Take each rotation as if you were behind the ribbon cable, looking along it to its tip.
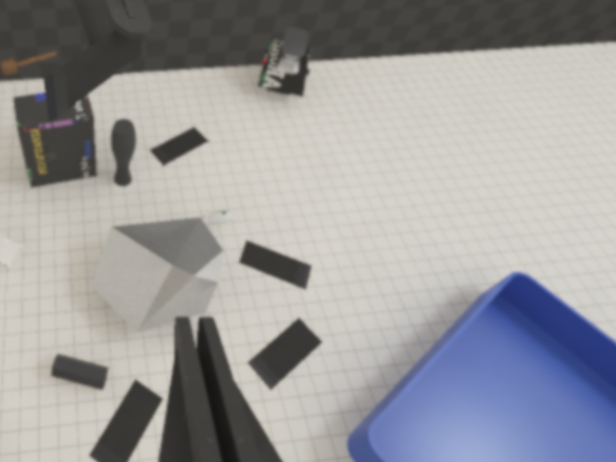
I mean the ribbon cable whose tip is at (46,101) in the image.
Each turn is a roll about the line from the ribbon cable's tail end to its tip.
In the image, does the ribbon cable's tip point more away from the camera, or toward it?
Toward
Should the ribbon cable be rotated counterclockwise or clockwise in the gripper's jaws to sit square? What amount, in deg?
Counterclockwise, 17.9°
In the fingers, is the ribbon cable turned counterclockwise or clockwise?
Clockwise
